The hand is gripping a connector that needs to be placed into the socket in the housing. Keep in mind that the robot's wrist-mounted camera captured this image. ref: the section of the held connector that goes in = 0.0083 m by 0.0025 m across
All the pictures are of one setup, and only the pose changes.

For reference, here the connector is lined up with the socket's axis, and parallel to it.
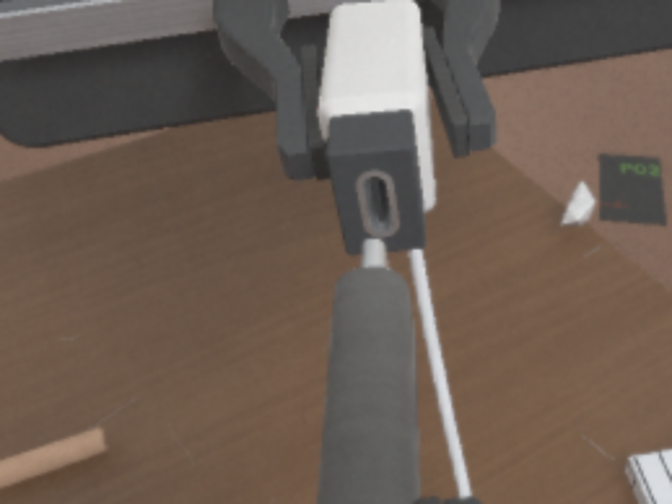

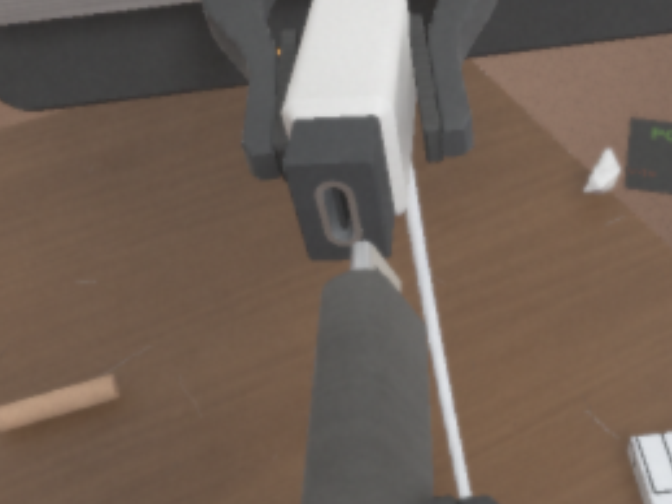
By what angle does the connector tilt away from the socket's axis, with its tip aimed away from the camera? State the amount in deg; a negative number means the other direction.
5
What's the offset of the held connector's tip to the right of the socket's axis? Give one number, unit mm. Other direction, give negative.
5
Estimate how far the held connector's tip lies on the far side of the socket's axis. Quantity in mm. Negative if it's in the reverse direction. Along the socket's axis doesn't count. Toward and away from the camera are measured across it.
0

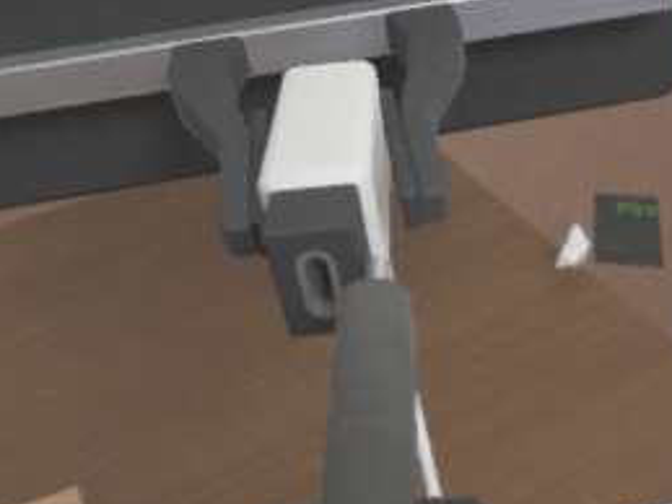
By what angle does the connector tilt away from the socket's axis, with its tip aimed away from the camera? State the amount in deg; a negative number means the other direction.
3
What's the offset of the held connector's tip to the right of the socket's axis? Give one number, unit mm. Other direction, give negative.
7
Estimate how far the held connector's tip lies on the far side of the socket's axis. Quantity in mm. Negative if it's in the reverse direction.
-1

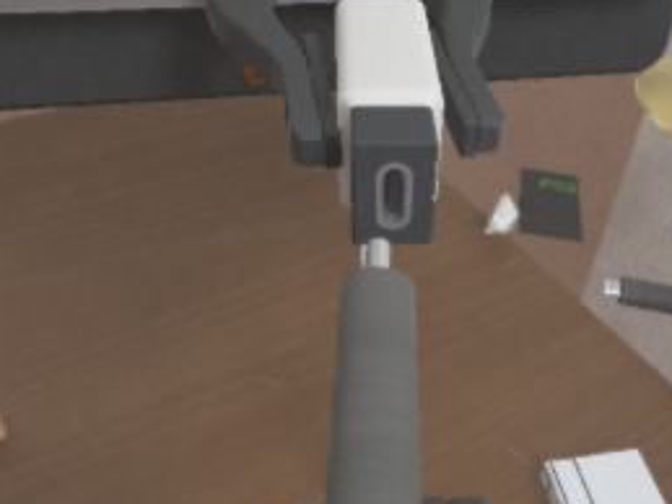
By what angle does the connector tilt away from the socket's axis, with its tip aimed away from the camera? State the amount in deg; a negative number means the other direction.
0
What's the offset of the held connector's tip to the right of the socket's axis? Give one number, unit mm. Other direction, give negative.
-3
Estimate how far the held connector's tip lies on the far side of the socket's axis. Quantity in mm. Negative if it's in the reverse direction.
0

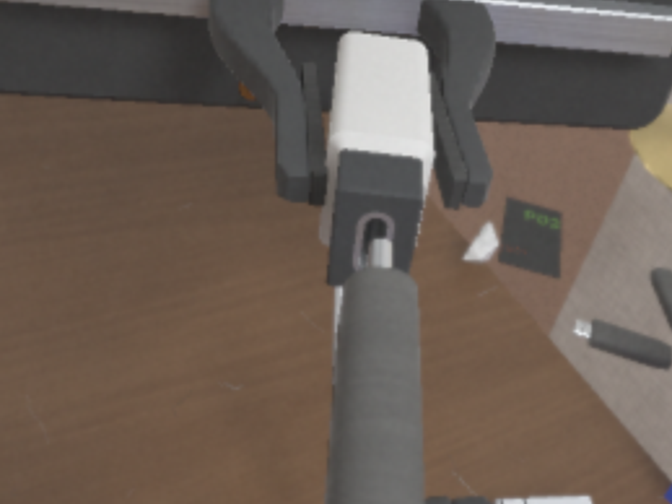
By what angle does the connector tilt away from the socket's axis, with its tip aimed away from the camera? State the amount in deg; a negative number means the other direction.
0
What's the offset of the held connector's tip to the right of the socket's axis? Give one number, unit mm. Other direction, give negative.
1
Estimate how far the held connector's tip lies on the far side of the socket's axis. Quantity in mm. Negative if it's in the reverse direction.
-4

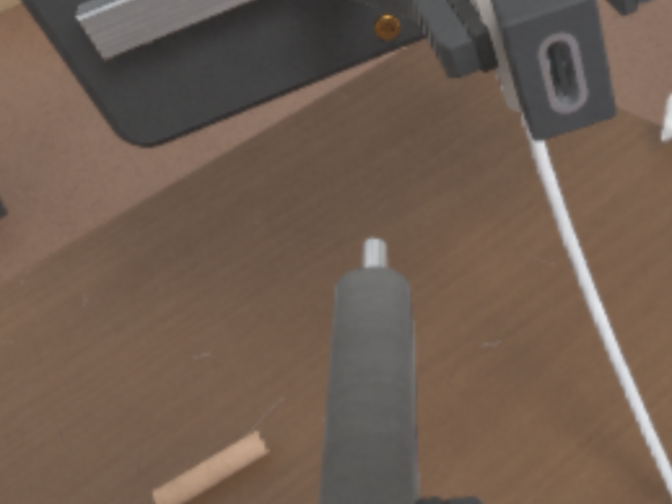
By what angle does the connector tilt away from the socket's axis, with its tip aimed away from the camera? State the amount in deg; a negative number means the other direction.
1
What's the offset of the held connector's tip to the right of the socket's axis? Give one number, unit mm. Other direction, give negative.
-25
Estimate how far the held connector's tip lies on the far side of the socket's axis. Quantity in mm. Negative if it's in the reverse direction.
11
